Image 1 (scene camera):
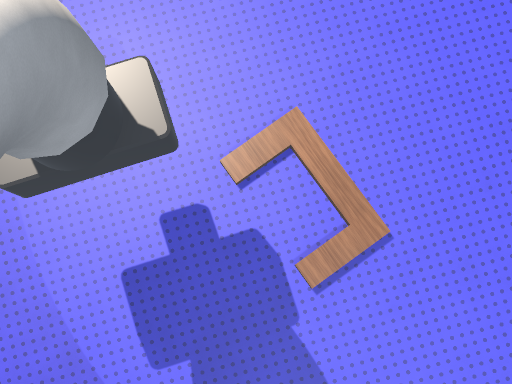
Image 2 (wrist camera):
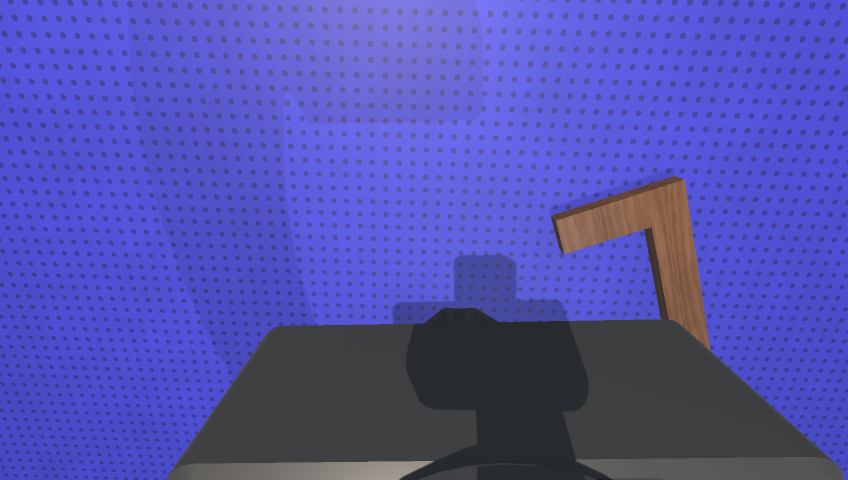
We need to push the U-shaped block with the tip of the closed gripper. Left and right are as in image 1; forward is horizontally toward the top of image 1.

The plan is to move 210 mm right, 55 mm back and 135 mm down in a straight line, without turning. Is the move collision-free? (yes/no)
yes
